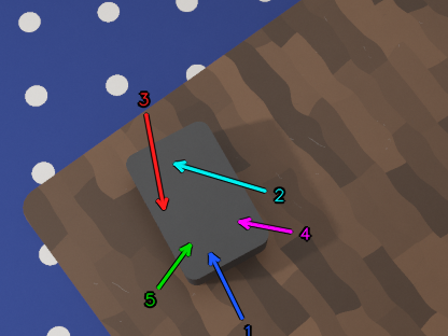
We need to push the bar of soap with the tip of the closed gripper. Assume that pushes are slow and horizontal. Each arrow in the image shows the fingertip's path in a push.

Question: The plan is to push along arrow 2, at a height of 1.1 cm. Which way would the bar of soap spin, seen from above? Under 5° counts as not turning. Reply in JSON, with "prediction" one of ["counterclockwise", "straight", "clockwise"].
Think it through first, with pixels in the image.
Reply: The push goes from [264, 190] to [175, 164].
In the image, it goes mostly left.
The center of mass is at [197, 204].
The push's line passes above the center of mass.
Pushing left, above the center of mass, turns it counterclockwise.
Answer: {"prediction": "counterclockwise"}
